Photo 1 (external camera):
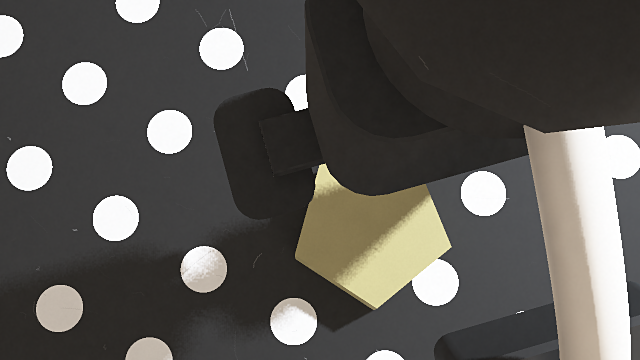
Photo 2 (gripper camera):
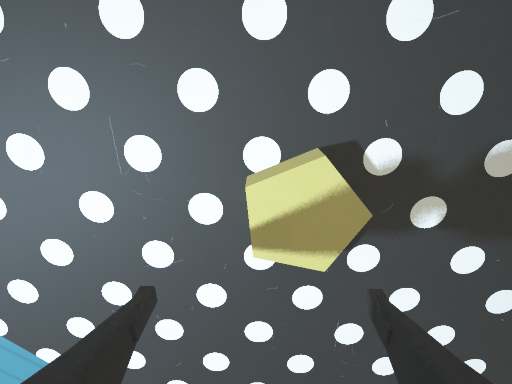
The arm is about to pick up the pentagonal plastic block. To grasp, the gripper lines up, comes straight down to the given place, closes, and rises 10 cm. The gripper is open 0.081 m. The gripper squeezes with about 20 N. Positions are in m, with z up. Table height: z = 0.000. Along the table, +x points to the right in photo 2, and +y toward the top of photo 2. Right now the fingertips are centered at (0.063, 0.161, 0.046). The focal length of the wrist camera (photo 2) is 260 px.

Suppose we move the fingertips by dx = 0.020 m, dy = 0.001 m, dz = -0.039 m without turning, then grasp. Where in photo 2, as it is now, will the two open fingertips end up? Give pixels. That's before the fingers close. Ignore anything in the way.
(221, 239) and (375, 241)

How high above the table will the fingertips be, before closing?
0.007 m

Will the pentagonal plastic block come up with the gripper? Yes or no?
Yes
